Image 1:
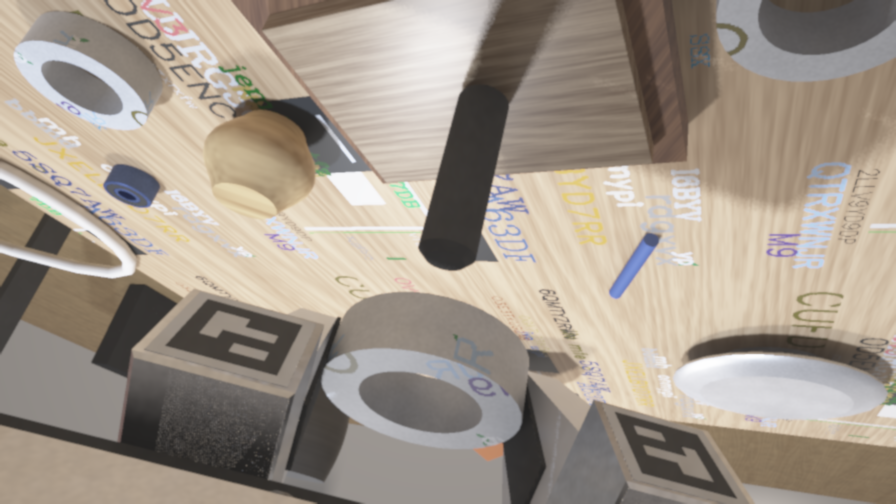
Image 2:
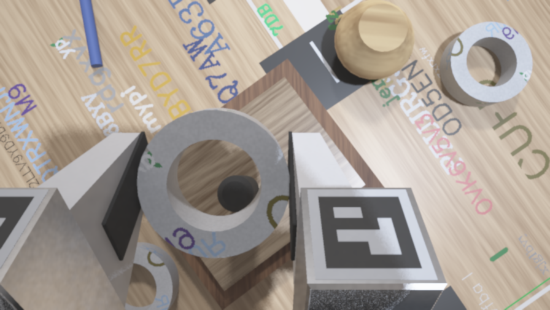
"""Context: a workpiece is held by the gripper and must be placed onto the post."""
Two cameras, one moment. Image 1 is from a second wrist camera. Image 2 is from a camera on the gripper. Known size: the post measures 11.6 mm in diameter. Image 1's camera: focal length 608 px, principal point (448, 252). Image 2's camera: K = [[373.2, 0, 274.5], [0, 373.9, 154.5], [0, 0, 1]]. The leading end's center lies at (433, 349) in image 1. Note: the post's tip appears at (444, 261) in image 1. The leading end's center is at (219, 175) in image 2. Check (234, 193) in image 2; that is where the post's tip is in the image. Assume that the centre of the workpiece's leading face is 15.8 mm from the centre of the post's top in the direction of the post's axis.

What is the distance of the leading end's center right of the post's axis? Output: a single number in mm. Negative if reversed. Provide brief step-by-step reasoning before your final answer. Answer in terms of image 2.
Leading end at (219, 175), post at (234, 193)
Gap along the axis ≈ 15.8 mm
Pushed straight on, it lands at (227, 175)
Its miss has a component of 7.9 px left
Scale that way ≈ 3.2 px/mm
Offset = 7.9 / 3.2 = 2.5 mm
Answer: -2.5

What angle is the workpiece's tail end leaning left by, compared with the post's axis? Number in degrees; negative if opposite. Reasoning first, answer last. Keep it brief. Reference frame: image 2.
Leading end at (219, 175)
10 mm back along its center line: (215, 184)
If it were straight, that would be at (213, 175)
The difference has a component of 1.5 px right
At about 4.1 px/mm, that's 1.5 / 4.1 = 0.4 mm
Its tail end leans asin(0.4 / 10) = 2° that way, so its leading end points left
Answer: -2

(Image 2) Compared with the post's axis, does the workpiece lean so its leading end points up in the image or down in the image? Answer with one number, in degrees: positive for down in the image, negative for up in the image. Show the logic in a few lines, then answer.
Leading end at (219, 175)
10 mm back along its center line: (215, 184)
If it were straight, that would be at (213, 175)
The difference has a component of 9.1 px down in the image
At about 4.12 px/mm, that's 9.1 / 4.12 = 2.2 mm
Its tail end leans asin(2.2 / 10) = 13° that way, so its leading end points up in the image
Answer: -13

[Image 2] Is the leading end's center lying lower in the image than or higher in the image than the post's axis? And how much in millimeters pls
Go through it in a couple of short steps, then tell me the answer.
Leading end at (219, 175), post at (234, 193)
Gap along the axis ≈ 15.8 mm
Pushed straight on, it lands at (227, 175)
Its miss has a component of 18.1 px up in the image
Scale that way ≈ 3.22 px/mm
Offset = 18.1 / 3.22 = 5.6 mm
Answer: higher, 5.6 mm
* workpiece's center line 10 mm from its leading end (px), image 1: (421, 396)
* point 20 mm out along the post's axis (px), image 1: (421, 359)
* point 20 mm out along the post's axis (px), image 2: (226, 197)
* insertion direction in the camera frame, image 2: [0.00, 0.06, 1.00]
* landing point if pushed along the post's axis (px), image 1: (450, 275)
